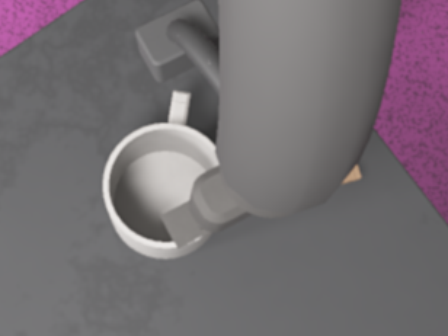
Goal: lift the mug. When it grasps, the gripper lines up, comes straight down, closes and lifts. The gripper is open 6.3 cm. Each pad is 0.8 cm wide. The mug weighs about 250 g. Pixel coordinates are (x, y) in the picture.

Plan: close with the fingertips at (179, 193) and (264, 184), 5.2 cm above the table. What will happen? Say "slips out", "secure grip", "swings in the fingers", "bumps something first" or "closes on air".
secure grip
